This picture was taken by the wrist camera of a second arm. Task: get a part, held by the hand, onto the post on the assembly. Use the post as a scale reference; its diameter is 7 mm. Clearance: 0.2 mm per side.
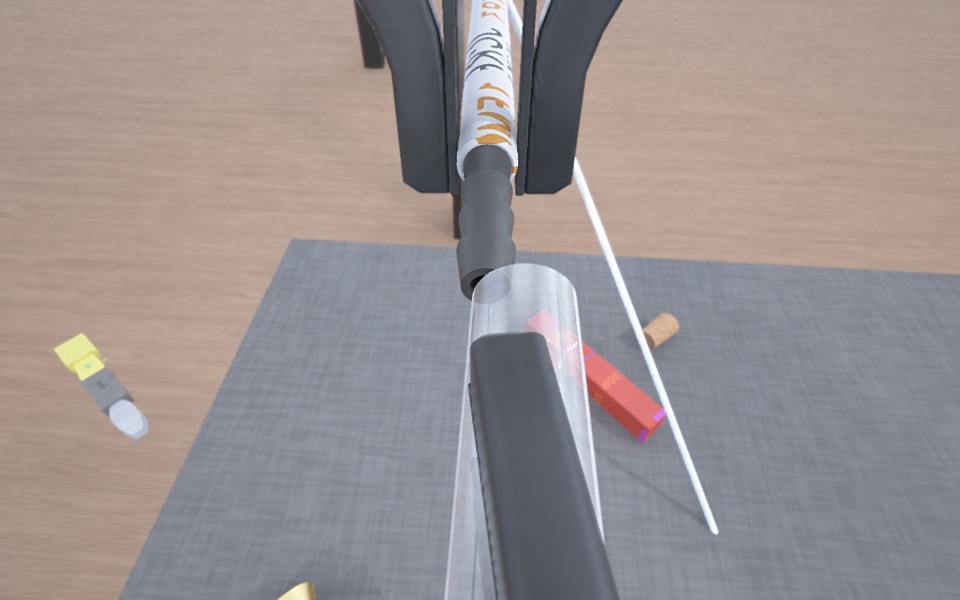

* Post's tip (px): [485, 286]
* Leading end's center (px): [523, 300]
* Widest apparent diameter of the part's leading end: 104 px
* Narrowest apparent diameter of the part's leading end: 72 px
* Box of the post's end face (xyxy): [460, 268, 510, 303]
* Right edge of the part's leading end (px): [576, 300]
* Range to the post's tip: 5.4 cm
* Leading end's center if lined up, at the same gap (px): [485, 298]
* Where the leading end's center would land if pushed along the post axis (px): [523, 288]

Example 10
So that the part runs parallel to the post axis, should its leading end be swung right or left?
Left

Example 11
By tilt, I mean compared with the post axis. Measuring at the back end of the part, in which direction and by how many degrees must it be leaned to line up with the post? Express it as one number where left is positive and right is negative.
-2.1°

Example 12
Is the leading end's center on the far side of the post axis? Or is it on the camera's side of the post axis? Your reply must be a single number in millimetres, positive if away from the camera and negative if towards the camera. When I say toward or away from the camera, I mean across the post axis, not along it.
0.4
